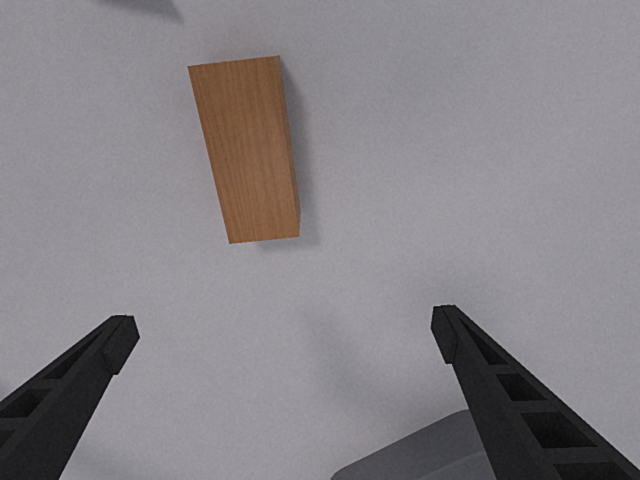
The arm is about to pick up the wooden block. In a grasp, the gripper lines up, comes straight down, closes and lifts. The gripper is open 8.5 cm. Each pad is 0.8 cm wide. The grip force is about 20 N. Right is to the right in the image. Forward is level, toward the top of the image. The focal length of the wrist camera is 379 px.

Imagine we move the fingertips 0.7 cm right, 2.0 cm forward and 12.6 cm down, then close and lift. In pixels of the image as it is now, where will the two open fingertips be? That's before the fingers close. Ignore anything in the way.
(233, 151) and (384, 146)

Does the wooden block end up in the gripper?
No

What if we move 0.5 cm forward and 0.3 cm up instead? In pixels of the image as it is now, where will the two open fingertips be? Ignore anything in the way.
(129, 319) and (436, 309)

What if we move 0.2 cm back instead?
(139, 332) and (430, 323)

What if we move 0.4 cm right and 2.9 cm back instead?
(169, 396) and (431, 387)

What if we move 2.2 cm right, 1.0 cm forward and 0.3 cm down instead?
(211, 291) and (508, 282)

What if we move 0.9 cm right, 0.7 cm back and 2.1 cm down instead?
(192, 301) and (436, 294)

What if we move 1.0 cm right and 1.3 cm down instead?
(184, 299) and (449, 290)
